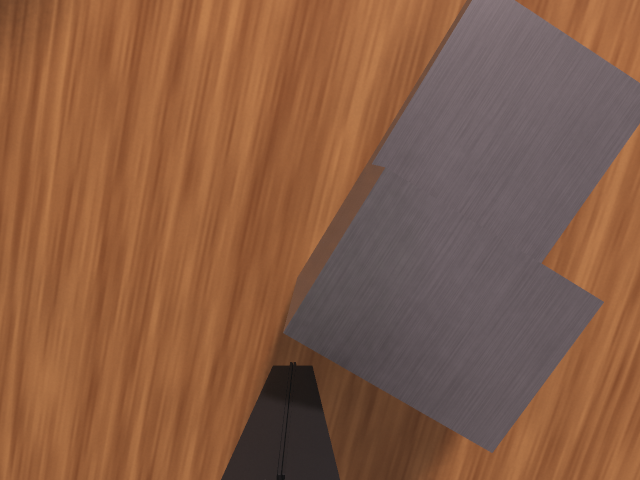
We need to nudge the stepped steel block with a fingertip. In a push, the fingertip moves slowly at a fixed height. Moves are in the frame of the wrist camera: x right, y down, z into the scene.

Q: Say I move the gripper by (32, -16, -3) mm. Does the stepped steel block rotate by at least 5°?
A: Yes

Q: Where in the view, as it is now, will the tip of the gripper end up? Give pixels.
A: (412, 331)

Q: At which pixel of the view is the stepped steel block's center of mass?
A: (445, 239)

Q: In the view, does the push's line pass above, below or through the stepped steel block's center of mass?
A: Below it

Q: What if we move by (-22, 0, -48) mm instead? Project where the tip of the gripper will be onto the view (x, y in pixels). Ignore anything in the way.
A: (158, 465)

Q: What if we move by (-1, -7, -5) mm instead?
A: (288, 365)

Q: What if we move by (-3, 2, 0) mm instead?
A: (284, 391)

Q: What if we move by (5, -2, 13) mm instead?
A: (313, 367)

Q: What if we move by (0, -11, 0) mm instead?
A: (294, 346)
